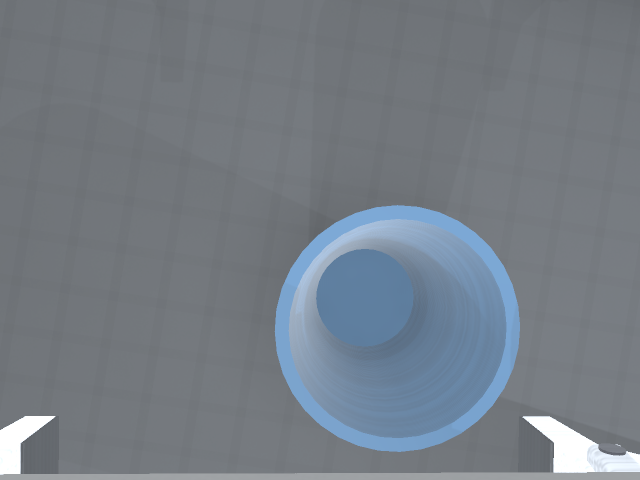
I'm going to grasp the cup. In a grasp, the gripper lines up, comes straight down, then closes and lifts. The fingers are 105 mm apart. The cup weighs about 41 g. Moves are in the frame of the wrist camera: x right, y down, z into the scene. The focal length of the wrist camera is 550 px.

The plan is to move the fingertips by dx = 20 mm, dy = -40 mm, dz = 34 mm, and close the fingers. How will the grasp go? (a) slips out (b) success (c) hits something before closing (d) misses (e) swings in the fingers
b

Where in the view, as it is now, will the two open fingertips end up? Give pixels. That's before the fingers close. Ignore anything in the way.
(183, 264) and (544, 269)

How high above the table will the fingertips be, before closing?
52 mm

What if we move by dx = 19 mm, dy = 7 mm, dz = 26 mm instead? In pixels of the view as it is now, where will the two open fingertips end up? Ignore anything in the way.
(173, 439) and (552, 439)

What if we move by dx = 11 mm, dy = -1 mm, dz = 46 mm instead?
(164, 392) and (500, 393)

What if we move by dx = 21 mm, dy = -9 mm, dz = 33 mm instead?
(188, 376) and (550, 378)
